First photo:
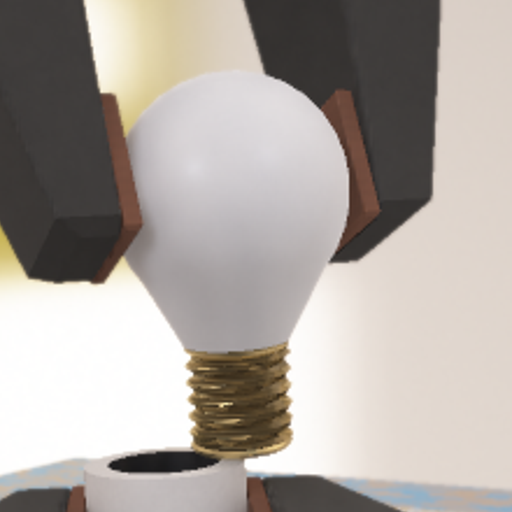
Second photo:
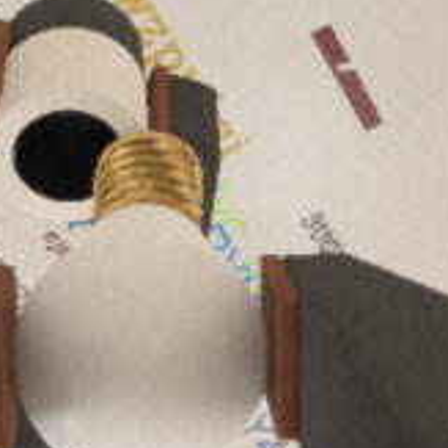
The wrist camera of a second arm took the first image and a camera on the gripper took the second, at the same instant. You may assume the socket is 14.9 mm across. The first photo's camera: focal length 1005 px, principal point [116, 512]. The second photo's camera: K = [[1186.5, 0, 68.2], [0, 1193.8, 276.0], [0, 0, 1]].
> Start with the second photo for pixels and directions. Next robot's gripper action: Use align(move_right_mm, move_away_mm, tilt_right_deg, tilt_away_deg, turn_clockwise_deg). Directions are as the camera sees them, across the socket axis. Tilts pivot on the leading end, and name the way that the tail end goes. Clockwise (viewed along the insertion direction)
align(-10.6, -1.2, 4, -6, 0)
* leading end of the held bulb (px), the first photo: [241, 444]
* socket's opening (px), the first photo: [164, 461]
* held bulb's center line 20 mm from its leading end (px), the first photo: [233, 292]
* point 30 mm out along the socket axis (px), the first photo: [150, 224]
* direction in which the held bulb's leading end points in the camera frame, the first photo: [0.10, 0.93, 0.35]
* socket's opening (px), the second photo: [68, 157]
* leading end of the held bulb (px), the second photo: [148, 169]
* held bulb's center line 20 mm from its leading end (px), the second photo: [143, 282]
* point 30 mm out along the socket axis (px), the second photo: [63, 314]
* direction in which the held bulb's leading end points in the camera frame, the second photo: [0.08, -0.73, 0.68]
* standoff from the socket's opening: 1.2 mm
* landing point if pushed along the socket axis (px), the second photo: [148, 163]
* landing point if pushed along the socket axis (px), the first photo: [242, 453]
